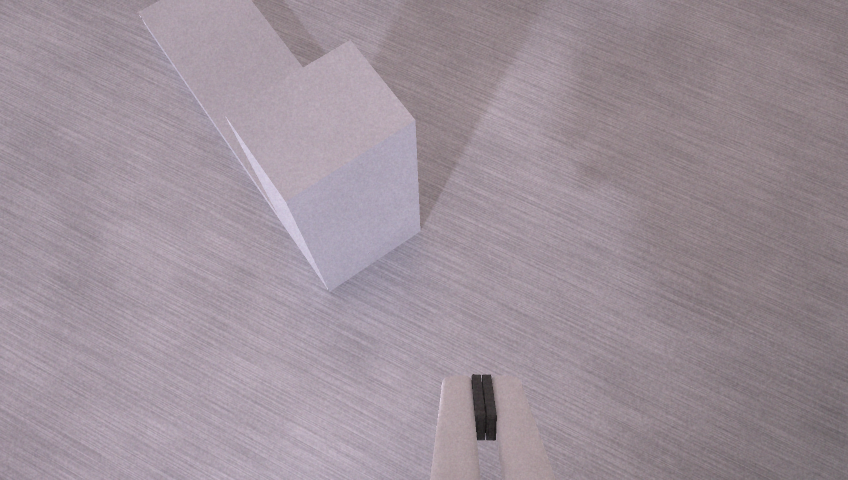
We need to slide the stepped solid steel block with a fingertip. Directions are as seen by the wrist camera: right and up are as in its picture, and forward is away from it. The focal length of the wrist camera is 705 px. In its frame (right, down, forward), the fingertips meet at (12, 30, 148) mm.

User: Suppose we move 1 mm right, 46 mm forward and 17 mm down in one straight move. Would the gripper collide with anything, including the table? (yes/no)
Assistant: no
